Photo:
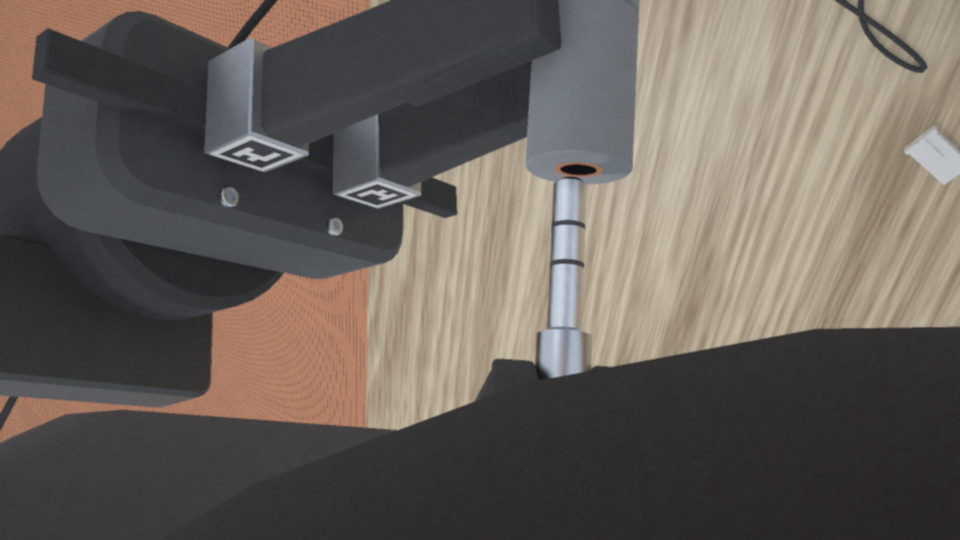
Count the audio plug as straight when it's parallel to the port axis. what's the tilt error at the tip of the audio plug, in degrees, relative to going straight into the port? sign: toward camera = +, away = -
-5°

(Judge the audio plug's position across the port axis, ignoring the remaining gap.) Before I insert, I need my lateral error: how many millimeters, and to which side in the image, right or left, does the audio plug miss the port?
1.5 mm, left

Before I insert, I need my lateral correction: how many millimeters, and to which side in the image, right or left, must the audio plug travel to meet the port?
1.5 mm, right

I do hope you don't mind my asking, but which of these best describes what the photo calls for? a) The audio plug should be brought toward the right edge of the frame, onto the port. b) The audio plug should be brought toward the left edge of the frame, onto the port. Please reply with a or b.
a
